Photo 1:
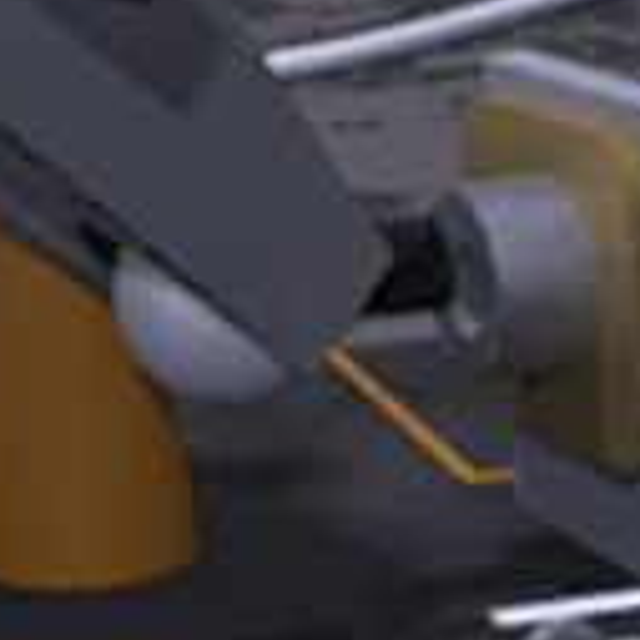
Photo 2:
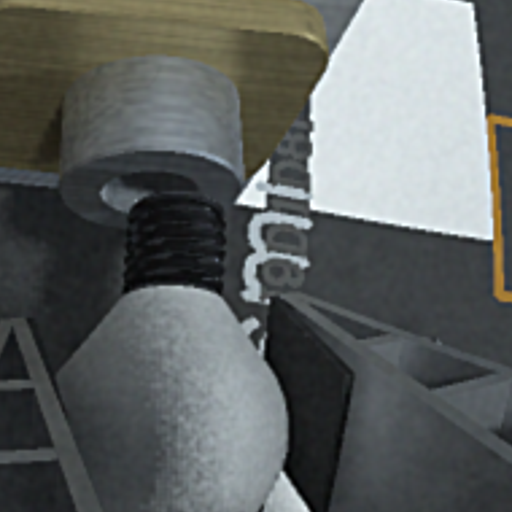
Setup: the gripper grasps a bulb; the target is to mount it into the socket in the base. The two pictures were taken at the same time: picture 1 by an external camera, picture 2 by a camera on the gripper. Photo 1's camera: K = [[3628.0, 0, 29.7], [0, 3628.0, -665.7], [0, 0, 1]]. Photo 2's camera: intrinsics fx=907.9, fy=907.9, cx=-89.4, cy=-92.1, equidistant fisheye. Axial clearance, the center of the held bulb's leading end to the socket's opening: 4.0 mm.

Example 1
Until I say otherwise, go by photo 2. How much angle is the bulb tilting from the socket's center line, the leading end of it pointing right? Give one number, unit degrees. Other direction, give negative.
2
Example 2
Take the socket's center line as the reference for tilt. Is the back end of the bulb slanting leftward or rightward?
It slants leftward.
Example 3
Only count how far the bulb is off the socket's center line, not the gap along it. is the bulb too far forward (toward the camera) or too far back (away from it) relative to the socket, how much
too far forward, 3 mm
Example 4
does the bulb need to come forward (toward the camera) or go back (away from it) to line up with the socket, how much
back, 3 mm
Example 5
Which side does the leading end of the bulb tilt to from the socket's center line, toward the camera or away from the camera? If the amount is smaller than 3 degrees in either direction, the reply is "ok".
ok
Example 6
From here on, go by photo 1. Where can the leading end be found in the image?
(437, 262)
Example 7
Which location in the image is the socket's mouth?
(461, 283)
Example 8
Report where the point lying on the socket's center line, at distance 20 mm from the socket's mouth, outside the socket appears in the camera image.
(312, 308)
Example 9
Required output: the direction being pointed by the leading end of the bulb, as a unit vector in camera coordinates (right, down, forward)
[0.96, -0.05, 0.28]
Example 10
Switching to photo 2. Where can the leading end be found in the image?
(176, 211)
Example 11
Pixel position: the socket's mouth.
(150, 193)
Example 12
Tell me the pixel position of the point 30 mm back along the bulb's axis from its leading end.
(159, 459)
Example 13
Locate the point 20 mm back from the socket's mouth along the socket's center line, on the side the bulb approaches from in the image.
(146, 347)
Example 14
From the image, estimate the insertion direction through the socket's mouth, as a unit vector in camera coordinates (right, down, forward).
[0.15, -0.72, 0.68]
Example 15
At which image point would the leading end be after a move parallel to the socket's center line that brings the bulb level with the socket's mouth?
(176, 182)
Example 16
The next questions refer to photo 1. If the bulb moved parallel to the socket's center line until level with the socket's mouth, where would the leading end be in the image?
(467, 257)
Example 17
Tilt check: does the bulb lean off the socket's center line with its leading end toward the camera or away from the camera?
Toward
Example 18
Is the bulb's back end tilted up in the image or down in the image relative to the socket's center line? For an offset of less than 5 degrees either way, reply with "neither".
neither
